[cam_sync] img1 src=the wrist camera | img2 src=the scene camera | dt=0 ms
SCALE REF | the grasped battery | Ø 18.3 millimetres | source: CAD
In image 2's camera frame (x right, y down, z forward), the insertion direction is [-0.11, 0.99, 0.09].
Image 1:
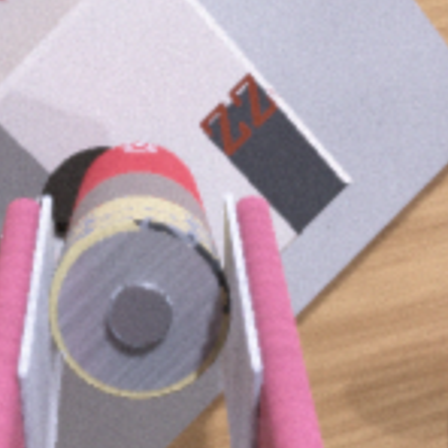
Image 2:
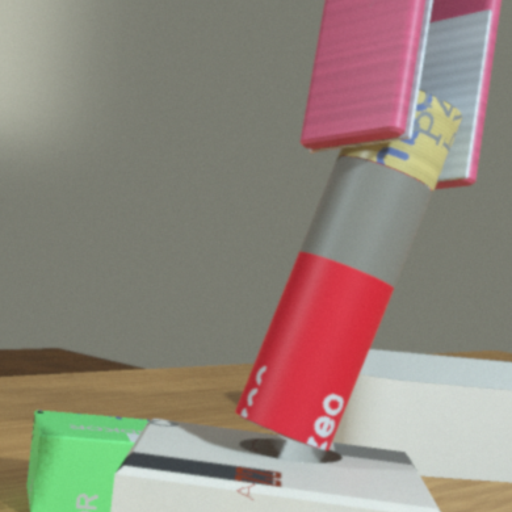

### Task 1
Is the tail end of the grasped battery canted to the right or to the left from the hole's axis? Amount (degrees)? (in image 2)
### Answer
right, 15°
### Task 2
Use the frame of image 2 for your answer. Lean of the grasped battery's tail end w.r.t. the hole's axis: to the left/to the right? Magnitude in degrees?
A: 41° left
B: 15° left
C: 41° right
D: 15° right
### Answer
D
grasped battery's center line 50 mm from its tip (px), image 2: (383, 177)
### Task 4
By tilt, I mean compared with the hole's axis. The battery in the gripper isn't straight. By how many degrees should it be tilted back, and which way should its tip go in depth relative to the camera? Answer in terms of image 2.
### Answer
7°, tip away from the camera
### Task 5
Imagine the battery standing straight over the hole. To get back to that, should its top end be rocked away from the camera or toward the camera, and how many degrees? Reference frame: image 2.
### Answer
Toward the camera, 7 degrees.
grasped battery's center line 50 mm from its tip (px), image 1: (139, 277)
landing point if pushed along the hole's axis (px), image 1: (132, 196)
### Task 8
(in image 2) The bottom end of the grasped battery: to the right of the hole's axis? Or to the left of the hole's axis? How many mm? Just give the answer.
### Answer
left, 2 mm
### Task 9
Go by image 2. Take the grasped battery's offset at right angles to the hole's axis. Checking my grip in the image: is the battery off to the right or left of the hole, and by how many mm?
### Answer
Left, 2 mm
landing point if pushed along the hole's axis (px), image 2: (278, 453)
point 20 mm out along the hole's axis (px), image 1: (134, 247)
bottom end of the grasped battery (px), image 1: (139, 203)
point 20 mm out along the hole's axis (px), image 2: (303, 344)
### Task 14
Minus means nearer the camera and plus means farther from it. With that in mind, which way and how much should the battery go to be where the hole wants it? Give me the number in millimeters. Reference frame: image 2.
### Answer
+5 mm
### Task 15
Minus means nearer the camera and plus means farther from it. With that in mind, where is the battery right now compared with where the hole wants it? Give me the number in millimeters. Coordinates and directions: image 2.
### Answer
-5 mm
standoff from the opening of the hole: 4 mm
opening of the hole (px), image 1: (100, 208)
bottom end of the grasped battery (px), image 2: (280, 432)
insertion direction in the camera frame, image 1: [-0.30, -0.38, 0.87]
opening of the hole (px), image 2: (290, 450)
